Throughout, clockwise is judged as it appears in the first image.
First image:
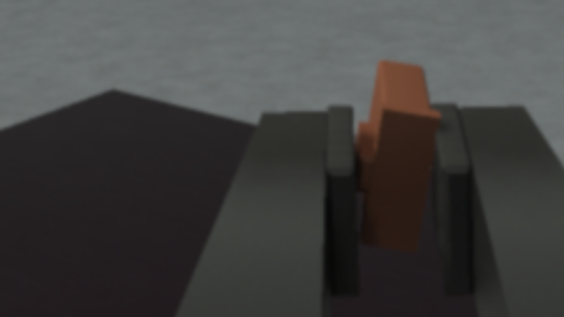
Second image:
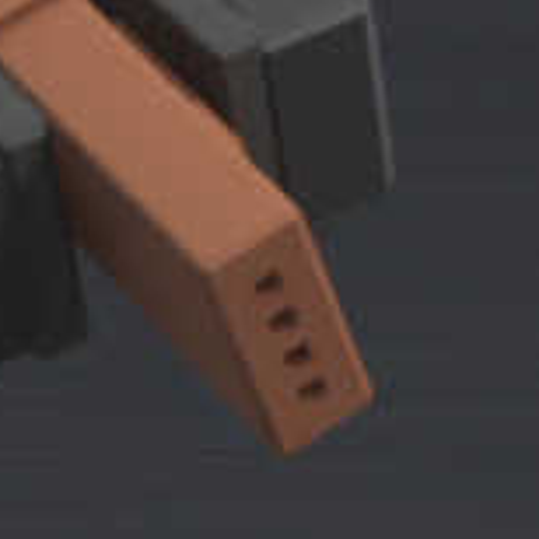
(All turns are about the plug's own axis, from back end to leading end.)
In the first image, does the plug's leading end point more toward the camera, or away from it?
away
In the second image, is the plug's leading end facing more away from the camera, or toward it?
toward
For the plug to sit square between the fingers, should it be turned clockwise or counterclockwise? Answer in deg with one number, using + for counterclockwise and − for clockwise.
11
